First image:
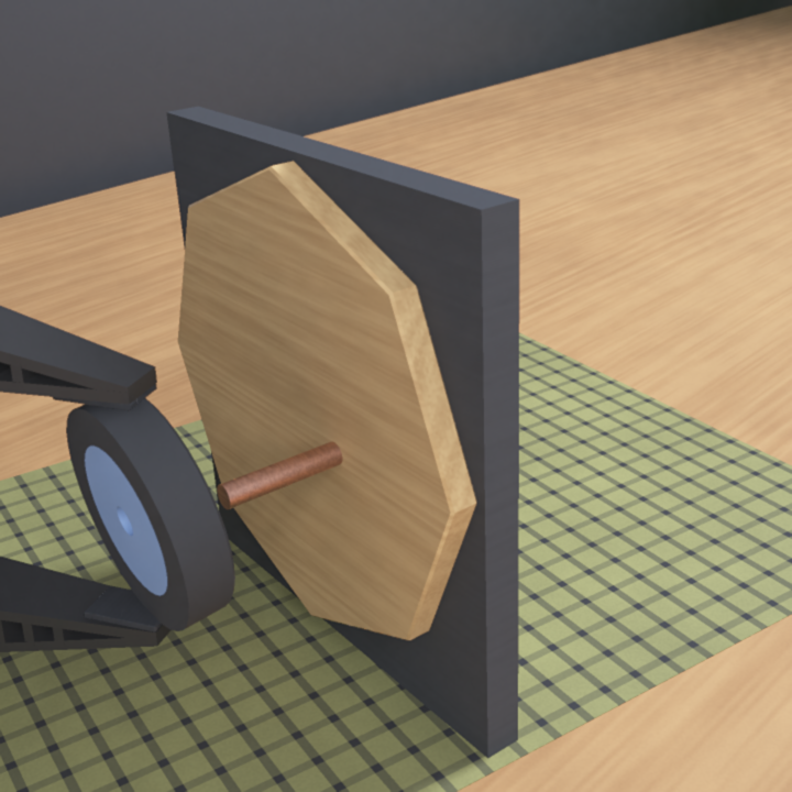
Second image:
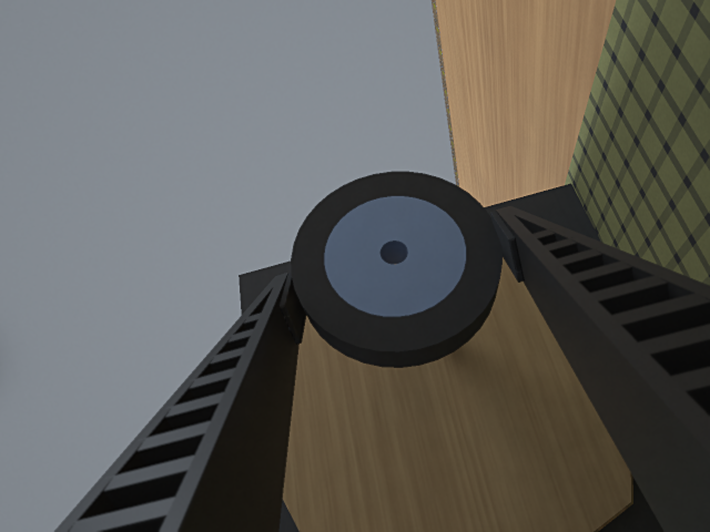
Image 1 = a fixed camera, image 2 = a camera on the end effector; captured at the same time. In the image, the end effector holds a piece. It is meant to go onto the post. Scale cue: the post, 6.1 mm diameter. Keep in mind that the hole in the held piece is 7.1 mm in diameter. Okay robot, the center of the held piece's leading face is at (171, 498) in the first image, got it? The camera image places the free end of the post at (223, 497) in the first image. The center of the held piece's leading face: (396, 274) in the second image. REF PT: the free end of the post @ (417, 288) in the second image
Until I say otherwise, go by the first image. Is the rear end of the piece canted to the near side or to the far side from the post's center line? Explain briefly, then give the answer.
If it were straight, the piece would be seen about 70° from end-on
It's seen about 73° from end-on
Its rear end leans 73 - 70 = 3° to the far side, so its leading end points to the near side
Final answer: far side
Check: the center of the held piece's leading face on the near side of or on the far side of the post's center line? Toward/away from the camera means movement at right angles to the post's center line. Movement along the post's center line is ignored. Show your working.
The first image: leading end at (171, 498), post at (223, 497)
The second image: leading end at (396, 274), post at (417, 288)
Let g be the gap along the axis, d the offset away from the first image's camera, and s the offset downward in the first image
s ≈ -4.0 mm
In the first image it looks 10.7 mm out along the axis: 0.93 g + 0.37 d = 10.7
In the second image it looks 5.0 mm out along the axis: 0.45 g - 0.75 d + 0.48 s = 5.0
Solving: g = 12.3 mm, d = -1.9 mm
Final answer: near side
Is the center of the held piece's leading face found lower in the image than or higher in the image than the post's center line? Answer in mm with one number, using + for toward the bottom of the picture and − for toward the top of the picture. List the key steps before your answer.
Leading end at (171, 498), post at (223, 497)
Gap along the axis ≈ 12.3 mm
Pushed straight on, it lands at (220, 479)
Its miss has a component of 17.6 px toward the top of the picture
Scale that way ≈ 4.36 px/mm
Offset = 17.6 / 4.36 = 4.0 mm
Final answer: -4.0
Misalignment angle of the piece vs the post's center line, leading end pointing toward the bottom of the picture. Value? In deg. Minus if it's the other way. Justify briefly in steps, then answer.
Leading end at (171, 498)
10 mm back along its center line: (131, 517)
If it were straight, that would be at (130, 513)
The difference has a component of 4.1 px toward the bottom of the picture
At about 4.57 px/mm, that's 4.1 / 4.57 = 0.9 mm
Its rear end leans asin(0.9 / 10) = 5° that way, so its leading end points toward the top of the picture
Final answer: -5
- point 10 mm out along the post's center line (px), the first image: (184, 512)
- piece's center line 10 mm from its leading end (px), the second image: (394, 255)
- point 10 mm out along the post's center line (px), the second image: (412, 272)
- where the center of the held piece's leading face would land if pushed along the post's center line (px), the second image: (402, 294)
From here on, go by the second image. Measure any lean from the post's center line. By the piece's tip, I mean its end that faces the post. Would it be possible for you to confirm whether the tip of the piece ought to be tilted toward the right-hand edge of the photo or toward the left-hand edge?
It ought to be tilted toward the right-hand edge.
